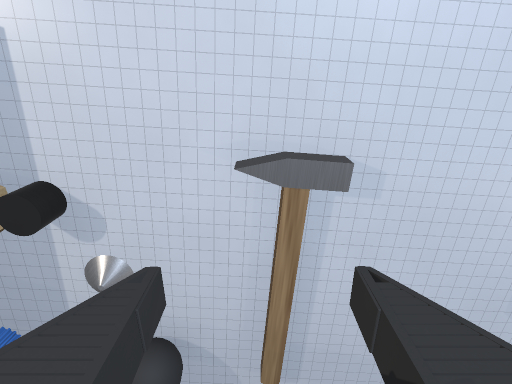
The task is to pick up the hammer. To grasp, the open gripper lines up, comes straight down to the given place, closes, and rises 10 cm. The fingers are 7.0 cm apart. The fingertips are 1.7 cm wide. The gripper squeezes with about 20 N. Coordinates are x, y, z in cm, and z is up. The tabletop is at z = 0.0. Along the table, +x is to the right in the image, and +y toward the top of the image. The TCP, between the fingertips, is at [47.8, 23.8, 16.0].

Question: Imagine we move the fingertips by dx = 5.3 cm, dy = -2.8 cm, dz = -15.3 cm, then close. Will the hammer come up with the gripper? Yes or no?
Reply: Yes
